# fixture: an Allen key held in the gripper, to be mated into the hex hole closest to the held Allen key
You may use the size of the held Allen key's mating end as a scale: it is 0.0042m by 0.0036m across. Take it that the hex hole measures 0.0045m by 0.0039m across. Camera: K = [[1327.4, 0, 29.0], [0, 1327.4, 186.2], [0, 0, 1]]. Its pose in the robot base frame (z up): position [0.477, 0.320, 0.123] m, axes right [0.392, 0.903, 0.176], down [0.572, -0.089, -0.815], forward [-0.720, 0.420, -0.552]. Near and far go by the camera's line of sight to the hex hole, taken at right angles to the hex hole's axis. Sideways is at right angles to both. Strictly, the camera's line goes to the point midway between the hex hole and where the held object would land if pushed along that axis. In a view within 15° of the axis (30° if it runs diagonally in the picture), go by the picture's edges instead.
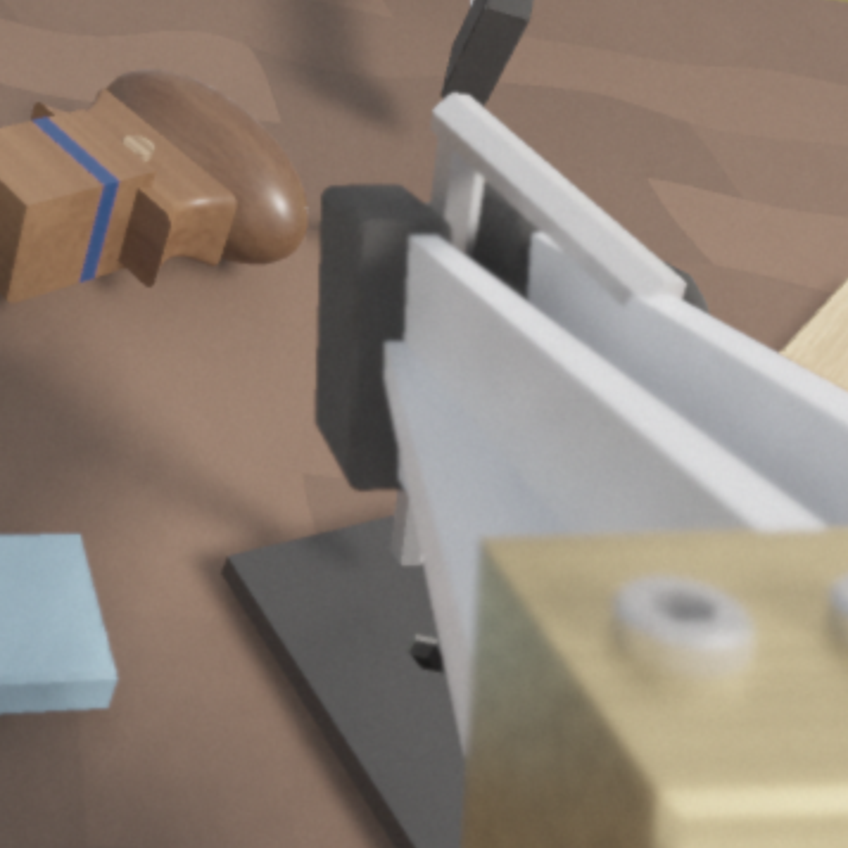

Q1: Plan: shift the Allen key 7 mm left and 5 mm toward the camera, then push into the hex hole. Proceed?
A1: Not yet. That move goes the wrong way. Tilt the Allen key's rear end 9.3° right and 16.4° away from the camera, pivoting on its tip. Shift the Allen key 7 mm right and 5 mm toward the camera. Then push it straight in.

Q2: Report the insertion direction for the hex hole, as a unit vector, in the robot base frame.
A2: [0.00, 0.00, -1.00]

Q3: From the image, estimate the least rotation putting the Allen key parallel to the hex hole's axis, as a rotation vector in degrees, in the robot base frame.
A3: [-19, -1, 0]

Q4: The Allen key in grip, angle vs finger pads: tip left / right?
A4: right

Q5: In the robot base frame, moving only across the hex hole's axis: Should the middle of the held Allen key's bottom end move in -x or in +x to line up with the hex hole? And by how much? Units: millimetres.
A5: +x, 9 mm

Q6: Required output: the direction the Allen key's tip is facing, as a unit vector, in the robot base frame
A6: [-0.02, 0.32, -0.95]

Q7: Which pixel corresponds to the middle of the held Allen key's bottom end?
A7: [408, 552]

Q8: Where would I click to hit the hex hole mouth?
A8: [429, 653]

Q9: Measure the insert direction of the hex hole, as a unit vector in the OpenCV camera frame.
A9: [-0.18, 0.82, 0.55]

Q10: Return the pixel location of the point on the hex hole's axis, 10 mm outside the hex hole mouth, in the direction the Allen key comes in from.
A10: [460, 596]

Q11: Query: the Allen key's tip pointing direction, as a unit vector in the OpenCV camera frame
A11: [0.12, 0.73, 0.67]

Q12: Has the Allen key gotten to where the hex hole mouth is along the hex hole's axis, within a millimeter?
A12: no

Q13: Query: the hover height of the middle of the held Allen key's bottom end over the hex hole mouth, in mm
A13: 7 mm

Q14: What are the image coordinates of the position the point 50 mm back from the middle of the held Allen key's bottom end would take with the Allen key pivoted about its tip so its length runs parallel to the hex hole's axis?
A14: [585, 201]

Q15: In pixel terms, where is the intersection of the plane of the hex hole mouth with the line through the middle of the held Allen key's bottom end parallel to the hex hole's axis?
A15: [388, 591]
